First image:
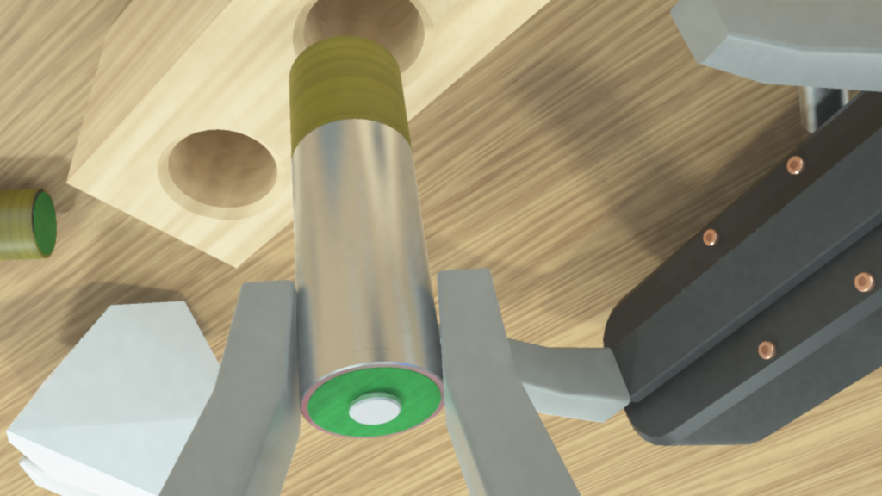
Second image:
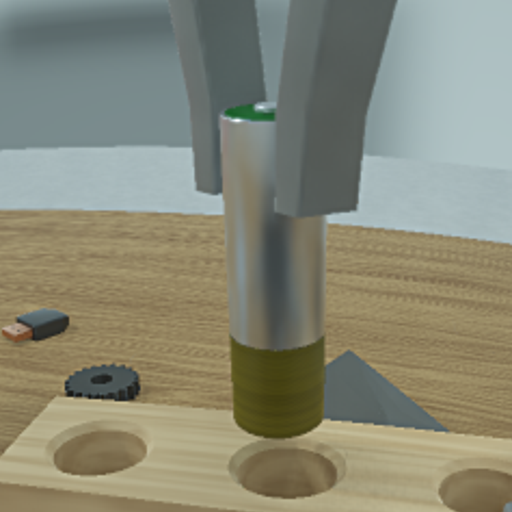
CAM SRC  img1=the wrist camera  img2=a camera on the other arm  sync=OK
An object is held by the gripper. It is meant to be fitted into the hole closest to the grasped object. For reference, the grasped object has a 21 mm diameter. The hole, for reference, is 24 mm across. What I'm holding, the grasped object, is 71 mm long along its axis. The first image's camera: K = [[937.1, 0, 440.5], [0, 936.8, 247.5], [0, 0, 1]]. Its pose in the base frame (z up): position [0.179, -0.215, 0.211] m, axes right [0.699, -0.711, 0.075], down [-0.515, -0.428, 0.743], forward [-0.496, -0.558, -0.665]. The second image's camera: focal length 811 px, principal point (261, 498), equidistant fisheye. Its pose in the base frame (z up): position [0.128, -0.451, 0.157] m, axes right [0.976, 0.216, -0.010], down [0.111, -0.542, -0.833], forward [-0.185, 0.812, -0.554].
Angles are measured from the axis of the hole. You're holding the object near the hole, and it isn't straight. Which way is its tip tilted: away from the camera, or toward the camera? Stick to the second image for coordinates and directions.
away
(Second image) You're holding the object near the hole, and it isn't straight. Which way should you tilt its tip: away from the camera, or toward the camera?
toward
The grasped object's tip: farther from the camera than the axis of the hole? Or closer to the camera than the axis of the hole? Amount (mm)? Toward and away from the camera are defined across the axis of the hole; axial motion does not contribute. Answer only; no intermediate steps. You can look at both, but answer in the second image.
3.3 mm farther
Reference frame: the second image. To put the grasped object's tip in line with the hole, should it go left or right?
Right
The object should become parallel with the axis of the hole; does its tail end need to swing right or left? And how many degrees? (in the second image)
1° right
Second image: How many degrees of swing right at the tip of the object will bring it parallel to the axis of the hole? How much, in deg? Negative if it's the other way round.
-1
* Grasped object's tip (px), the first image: (345, 79)
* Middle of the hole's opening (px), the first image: (364, 41)
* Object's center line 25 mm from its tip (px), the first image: (353, 175)
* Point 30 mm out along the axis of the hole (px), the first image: (368, 143)
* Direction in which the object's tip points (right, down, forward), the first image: [-0.12, -0.77, 0.63]
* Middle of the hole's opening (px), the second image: (287, 465)
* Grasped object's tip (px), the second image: (278, 415)
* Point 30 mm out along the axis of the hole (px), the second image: (288, 347)
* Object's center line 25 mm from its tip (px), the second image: (277, 317)
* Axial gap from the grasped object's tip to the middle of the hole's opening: 11.6 mm
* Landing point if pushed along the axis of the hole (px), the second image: (278, 458)
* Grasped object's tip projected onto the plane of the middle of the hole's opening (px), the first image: (344, 42)
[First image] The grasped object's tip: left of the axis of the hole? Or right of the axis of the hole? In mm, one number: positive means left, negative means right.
3.9
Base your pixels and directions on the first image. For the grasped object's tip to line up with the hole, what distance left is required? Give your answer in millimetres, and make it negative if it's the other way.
-3.9
